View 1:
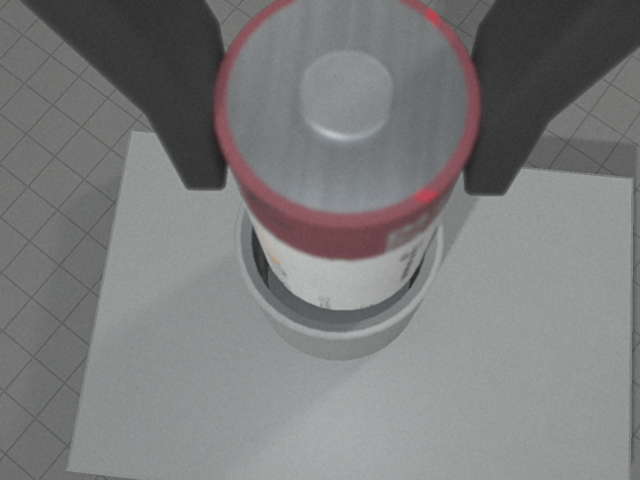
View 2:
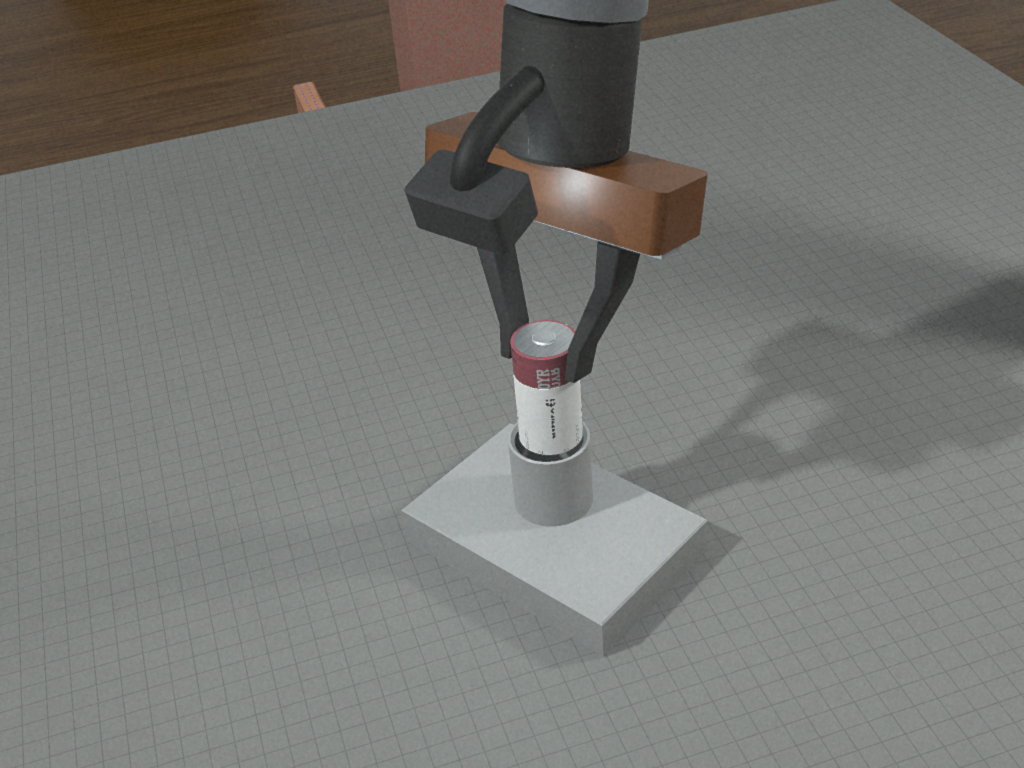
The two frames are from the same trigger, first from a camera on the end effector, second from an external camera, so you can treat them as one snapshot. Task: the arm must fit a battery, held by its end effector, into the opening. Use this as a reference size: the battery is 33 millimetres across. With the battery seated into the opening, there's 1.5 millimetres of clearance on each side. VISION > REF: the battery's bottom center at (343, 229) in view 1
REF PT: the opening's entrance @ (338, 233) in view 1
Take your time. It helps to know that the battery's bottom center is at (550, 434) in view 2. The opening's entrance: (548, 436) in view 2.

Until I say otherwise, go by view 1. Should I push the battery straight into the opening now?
Yes. It's lined up and straight, so guide it straight in.
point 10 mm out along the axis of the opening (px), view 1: (338, 220)
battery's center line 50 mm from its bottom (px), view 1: (345, 132)
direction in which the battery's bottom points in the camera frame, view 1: [0.02, 0.25, 0.97]
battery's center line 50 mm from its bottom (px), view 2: (545, 357)
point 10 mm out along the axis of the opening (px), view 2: (547, 421)
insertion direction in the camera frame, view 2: [0.07, 0.79, 0.61]
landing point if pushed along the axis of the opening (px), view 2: (551, 436)
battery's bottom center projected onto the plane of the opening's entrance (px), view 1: (343, 231)
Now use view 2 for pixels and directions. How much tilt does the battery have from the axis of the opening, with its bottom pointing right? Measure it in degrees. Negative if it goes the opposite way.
0
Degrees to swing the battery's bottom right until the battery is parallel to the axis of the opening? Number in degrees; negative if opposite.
0
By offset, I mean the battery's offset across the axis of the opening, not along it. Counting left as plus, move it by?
1 mm
